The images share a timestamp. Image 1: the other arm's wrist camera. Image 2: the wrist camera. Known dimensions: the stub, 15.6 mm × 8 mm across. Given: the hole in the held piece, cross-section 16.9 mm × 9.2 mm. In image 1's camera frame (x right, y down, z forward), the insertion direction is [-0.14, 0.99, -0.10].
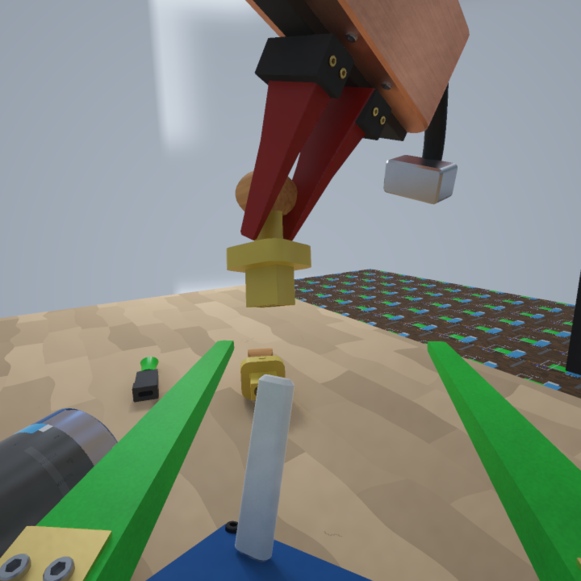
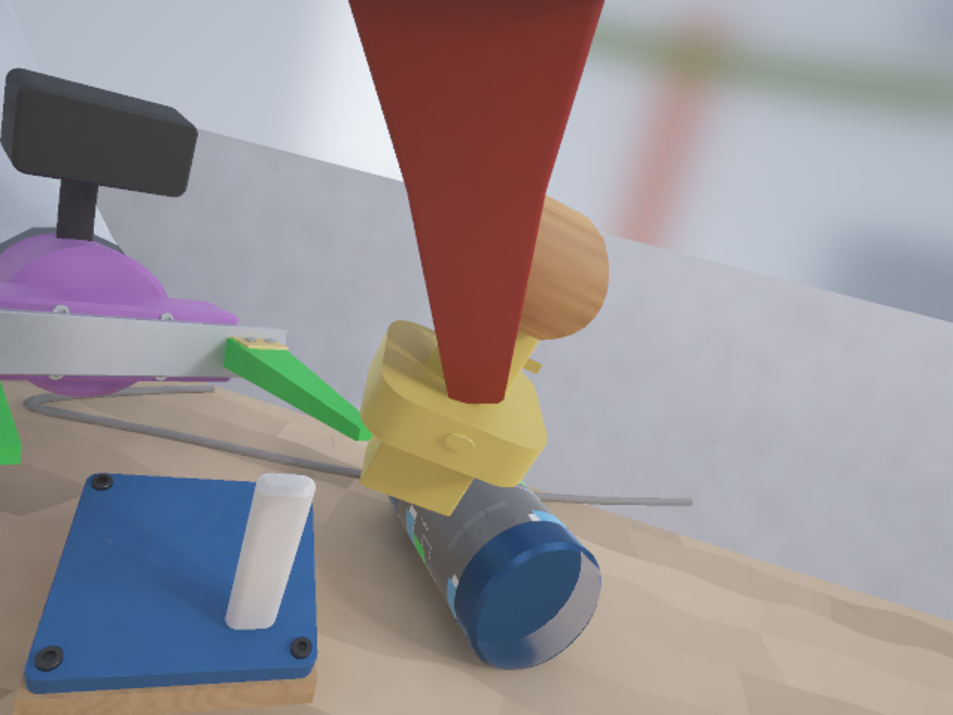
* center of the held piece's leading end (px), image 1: [270, 306]
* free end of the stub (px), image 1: [277, 377]
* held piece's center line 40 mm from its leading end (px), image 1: [267, 228]
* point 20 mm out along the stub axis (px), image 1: [284, 328]
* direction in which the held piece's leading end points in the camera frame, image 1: [0.04, 0.99, -0.10]
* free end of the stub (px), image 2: [287, 480]
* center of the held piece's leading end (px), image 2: [407, 481]
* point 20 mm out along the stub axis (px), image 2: [302, 427]
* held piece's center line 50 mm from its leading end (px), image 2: [514, 298]
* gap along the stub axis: 30.0 mm
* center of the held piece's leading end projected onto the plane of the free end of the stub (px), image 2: [373, 560]
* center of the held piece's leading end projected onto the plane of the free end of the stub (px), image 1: [261, 366]
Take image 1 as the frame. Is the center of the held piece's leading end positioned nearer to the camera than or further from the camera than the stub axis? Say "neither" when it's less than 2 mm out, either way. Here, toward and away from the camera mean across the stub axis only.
further
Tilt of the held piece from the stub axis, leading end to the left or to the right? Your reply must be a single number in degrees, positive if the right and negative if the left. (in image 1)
10
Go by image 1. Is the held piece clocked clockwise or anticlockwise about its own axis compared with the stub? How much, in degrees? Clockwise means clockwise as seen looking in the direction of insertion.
clockwise, 14 degrees
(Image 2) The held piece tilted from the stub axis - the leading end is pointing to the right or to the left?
left
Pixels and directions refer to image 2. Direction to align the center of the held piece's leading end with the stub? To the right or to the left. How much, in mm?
left, 27.6 mm
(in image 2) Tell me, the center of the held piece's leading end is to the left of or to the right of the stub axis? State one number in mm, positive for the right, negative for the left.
27.6
